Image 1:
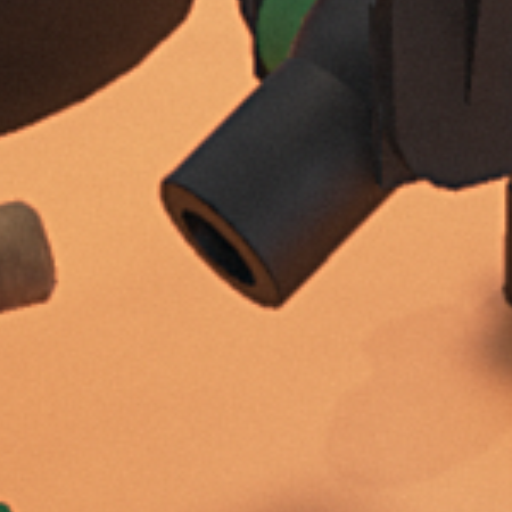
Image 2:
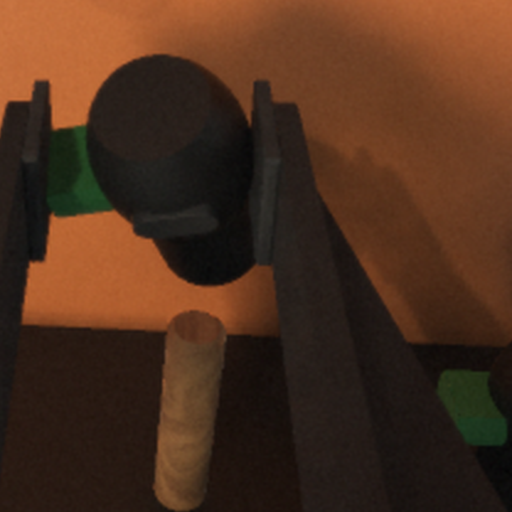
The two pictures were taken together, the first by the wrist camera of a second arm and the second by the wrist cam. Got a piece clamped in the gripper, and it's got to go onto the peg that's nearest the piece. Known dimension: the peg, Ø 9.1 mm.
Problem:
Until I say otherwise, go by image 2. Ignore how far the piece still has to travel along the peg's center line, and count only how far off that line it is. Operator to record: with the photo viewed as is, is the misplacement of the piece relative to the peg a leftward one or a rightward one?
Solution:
Rightward

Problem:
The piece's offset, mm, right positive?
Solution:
0.8 mm

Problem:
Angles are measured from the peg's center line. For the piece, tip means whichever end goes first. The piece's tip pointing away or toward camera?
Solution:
away

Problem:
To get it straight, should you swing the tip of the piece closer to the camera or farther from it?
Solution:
closer

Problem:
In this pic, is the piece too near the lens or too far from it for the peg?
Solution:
Too far

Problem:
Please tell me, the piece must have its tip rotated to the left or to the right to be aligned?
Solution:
To the left.

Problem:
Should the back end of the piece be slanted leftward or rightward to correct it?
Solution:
It should be slanted rightward.
